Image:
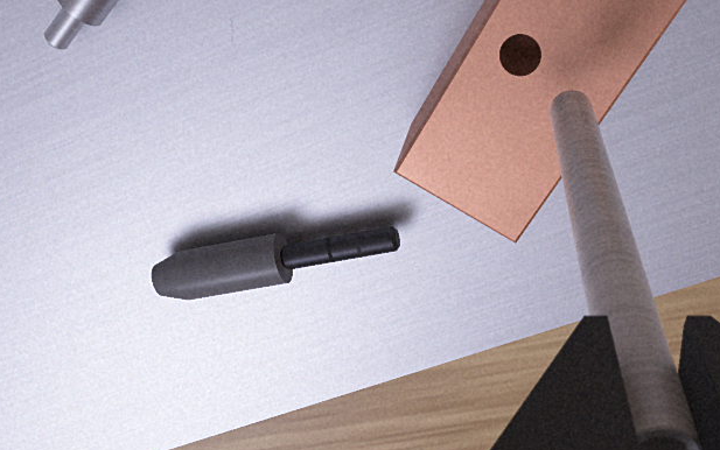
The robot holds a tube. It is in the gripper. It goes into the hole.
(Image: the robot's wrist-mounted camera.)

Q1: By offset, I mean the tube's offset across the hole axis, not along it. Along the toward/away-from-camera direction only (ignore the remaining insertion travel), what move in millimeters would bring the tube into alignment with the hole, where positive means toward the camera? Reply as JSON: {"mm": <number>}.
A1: {"mm": 7}

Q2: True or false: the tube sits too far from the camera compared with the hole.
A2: True

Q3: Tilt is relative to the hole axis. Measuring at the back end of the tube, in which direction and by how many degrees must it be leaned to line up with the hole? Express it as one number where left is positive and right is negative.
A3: +3°

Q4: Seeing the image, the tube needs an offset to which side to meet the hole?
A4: The left

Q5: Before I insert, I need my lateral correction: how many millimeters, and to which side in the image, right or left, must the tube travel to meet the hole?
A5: 10 mm, left

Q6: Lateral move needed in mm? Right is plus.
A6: -10 mm
